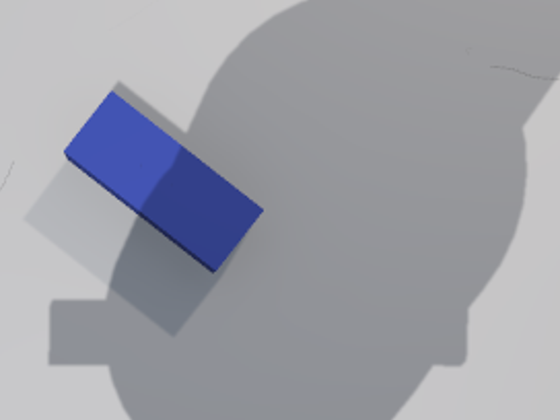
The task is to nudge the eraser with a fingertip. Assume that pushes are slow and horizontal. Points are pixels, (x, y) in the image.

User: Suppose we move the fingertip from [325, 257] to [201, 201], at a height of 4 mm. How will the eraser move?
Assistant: It slides along with almost no turn.
